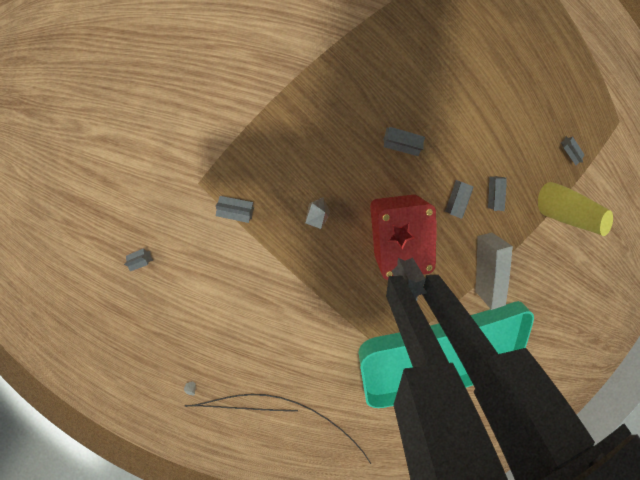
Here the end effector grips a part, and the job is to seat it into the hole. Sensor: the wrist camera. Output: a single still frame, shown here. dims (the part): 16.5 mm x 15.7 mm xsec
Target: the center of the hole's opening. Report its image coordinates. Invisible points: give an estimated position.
(401, 235)
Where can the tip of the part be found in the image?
(404, 267)
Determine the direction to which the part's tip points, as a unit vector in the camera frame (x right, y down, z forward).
[0.04, -0.37, 0.93]
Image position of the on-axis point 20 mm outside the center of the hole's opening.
(409, 245)
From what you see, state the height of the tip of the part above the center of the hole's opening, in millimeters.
20.9
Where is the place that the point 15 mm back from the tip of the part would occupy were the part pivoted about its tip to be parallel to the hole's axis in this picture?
(410, 278)
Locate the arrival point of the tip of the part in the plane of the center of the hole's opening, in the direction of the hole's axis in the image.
(396, 254)
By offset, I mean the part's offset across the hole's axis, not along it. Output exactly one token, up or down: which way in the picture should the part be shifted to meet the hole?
up
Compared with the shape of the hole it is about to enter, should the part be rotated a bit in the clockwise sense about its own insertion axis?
No
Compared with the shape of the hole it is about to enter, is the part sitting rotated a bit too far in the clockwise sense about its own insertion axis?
Yes
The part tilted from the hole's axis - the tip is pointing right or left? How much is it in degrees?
1 degree right
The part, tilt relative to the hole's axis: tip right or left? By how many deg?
1 degree right
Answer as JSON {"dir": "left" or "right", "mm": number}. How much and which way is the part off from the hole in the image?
{"dir": "left", "mm": 2.2}
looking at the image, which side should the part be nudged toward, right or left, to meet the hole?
right
